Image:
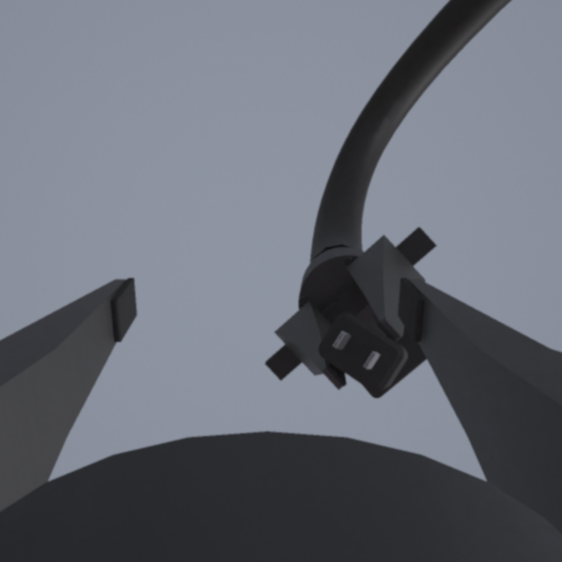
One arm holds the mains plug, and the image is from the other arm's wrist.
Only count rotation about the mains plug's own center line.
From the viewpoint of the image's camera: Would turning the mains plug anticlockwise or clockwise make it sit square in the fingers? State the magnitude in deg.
clockwise, 17 deg

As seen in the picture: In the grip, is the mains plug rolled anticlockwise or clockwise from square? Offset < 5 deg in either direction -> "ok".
anticlockwise

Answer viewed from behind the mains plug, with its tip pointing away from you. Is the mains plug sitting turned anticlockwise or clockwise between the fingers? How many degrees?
clockwise, 17 deg

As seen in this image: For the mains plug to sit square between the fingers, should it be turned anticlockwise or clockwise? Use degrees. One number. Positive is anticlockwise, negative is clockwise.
-17
